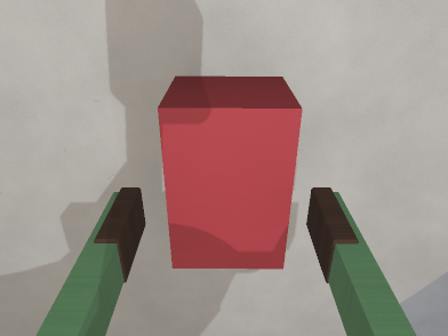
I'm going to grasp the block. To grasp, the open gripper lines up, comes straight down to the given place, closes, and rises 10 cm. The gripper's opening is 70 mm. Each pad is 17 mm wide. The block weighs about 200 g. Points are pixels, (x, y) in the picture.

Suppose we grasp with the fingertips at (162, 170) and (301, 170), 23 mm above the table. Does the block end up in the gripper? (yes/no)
yes
